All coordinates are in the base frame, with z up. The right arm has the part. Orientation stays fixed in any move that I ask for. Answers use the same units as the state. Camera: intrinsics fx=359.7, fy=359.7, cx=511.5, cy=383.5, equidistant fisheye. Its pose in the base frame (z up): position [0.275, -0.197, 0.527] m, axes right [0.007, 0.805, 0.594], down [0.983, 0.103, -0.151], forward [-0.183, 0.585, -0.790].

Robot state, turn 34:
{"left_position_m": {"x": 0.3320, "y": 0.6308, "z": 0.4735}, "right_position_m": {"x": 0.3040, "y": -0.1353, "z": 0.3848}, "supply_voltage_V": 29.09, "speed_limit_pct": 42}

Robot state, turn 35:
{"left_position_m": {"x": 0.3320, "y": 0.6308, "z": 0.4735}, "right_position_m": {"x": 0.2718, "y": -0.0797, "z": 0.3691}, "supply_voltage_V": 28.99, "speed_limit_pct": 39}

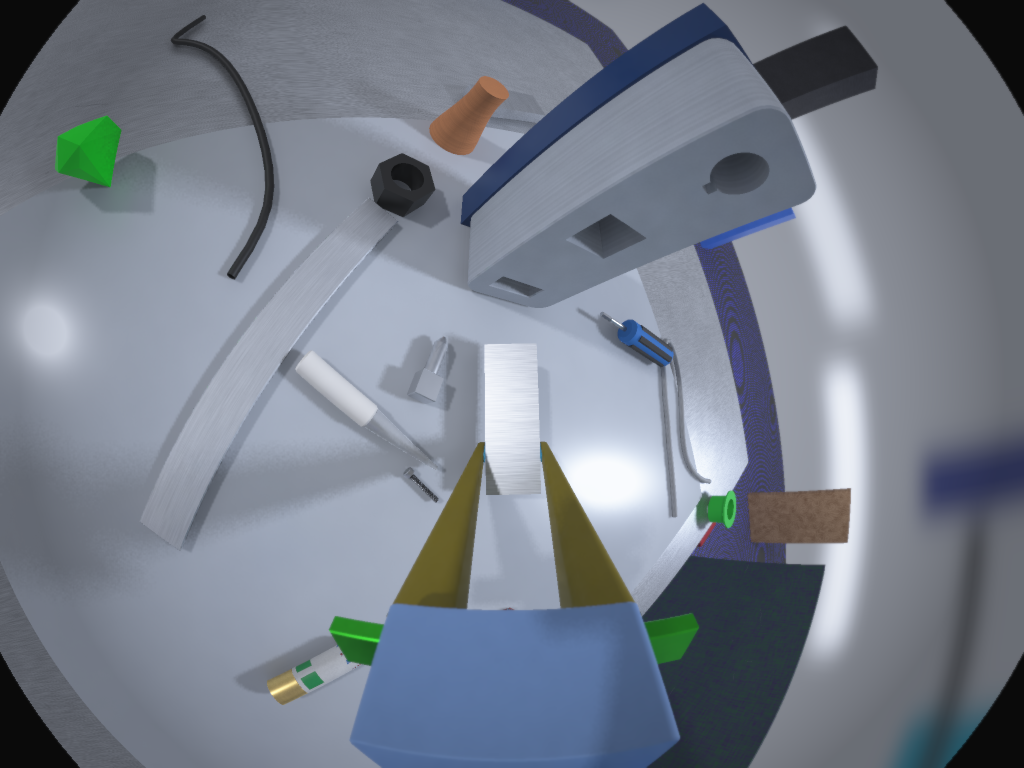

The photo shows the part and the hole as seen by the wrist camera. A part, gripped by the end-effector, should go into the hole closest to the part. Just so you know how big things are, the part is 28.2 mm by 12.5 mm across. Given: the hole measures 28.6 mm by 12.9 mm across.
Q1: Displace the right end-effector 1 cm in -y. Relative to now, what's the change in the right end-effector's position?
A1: {"x": 0.0000, "y": -0.0100, "z": 0.0000}
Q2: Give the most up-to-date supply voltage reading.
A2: 28.99 V
